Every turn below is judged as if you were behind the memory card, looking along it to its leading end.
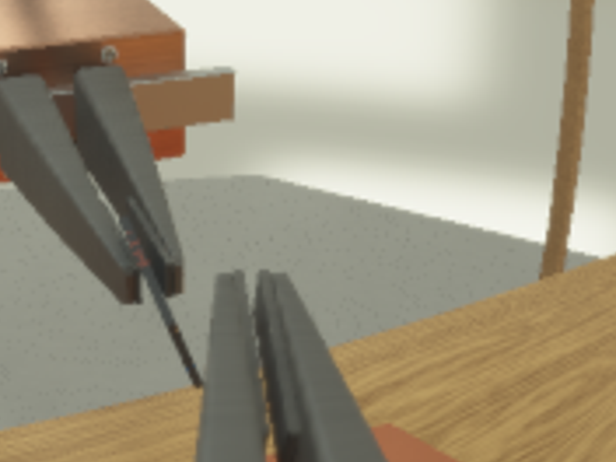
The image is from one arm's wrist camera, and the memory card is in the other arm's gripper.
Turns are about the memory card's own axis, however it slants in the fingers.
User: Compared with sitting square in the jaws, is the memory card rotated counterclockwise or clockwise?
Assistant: Clockwise
